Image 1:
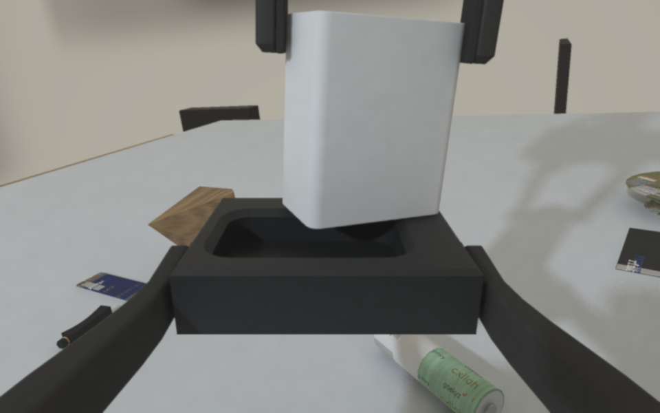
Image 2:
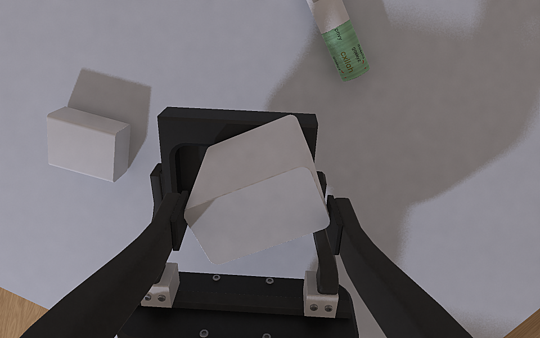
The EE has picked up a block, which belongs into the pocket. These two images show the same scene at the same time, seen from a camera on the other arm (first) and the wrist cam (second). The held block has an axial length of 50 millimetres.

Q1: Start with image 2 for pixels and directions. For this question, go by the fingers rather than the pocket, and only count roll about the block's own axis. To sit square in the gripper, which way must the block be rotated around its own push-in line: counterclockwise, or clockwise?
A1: It must be rotated clockwise, by 25 degrees.

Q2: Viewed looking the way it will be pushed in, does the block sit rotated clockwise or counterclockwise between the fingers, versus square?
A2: counterclockwise

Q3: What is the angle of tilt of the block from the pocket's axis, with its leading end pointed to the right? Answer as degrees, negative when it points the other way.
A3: -3

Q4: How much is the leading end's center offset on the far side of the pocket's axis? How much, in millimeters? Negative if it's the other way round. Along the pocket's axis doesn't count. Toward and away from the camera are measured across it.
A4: -16

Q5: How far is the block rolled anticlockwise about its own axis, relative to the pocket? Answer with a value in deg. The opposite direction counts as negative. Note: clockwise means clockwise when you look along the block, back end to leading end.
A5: 25

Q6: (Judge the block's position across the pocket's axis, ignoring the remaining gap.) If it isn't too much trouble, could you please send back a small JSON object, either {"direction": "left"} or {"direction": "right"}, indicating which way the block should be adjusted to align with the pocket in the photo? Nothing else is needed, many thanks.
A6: {"direction": "left"}

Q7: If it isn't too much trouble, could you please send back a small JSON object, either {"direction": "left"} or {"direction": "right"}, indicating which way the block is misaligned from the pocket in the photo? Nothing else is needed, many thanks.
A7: {"direction": "right"}
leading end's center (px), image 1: [360, 207]
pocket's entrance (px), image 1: [310, 229]
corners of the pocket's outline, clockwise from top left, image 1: [231, 210], [392, 210], [410, 253], [206, 253]
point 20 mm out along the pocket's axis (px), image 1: [309, 154]
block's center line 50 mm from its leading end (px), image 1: [375, 20]
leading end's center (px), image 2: [259, 154]
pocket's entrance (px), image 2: [227, 179]
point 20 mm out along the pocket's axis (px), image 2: [220, 202]
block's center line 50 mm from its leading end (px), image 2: [257, 218]
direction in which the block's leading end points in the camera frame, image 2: [-0.01, -0.42, 0.91]
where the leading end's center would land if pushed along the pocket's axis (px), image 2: [259, 153]
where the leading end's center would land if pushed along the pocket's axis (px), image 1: [360, 211]
